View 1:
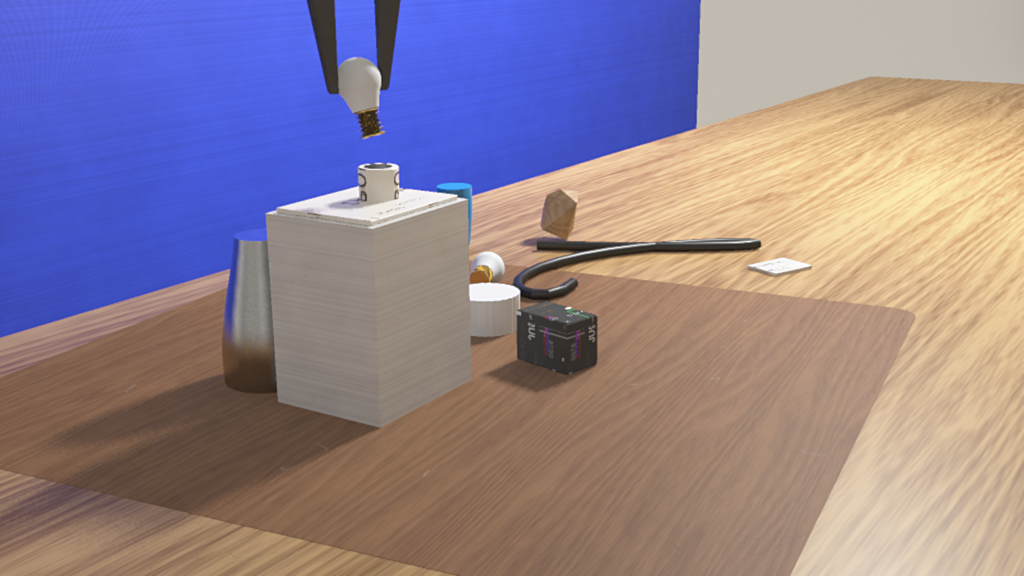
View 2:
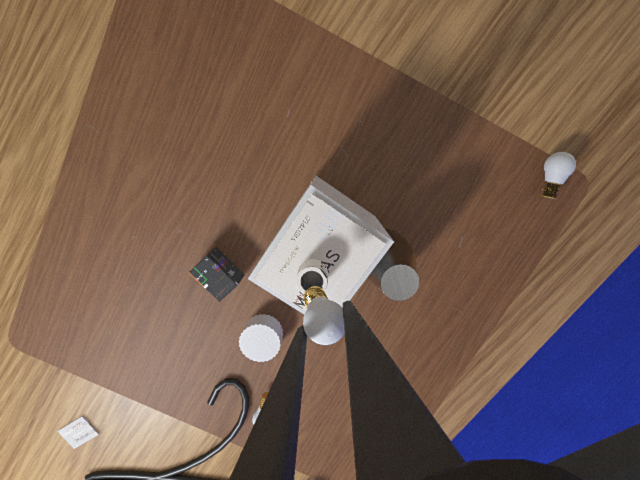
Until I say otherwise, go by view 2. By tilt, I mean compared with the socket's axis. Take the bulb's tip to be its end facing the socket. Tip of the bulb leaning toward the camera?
Yes

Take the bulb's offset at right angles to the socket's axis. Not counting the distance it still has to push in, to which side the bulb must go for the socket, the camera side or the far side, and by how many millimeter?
To the camera side, 3 mm.

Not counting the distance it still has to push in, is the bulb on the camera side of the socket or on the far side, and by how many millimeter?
On the far side, 3 mm.

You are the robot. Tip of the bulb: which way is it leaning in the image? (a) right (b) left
b

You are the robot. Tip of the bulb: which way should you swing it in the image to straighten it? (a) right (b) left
a

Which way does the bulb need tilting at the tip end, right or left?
Right

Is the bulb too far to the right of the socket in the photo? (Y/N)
Y

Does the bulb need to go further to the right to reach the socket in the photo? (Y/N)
N

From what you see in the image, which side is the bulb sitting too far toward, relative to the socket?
The right
